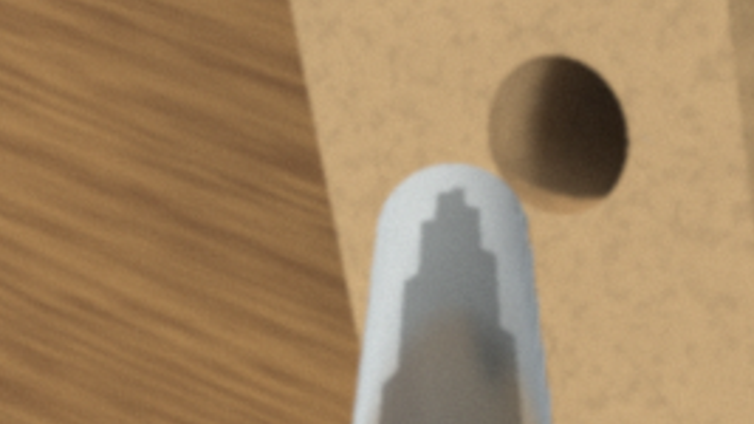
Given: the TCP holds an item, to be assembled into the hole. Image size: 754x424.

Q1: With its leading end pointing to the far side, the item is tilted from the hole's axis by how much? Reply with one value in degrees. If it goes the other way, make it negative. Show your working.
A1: Leading end at (453, 238)
30 mm back along its center line: (453, 372)
If it were straight, that would be at (227, 350)
The difference has a component of 159.5 px to the near side
At about 12.57 px/mm, that's 159.5 / 12.57 = 12.7 mm
Its rear end leans asin(12.7 / 30) = 25° that way, so its leading end points to the far side
So: 25

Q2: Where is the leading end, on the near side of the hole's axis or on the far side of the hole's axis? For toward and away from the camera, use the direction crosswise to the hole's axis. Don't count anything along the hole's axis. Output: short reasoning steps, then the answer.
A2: Leading end at (453, 238), hole at (557, 136)
Gap along the axis ≈ 23.9 mm
Pushed straight in, it lands at (589, 170)
Its miss has a component of 16.0 px to the near side
Scale that way ≈ 10.46 px/mm
Offset = 16.0 / 10.46 = 1.5 mm
So: Near side

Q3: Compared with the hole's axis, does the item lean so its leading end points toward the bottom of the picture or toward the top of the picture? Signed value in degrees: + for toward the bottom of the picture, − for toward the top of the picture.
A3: -14
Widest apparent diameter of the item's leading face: 139 px
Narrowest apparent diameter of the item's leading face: 137 px
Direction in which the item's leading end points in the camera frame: [0.00, -0.48, 0.88]
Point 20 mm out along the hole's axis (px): (442, 188)
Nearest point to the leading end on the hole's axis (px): (417, 199)
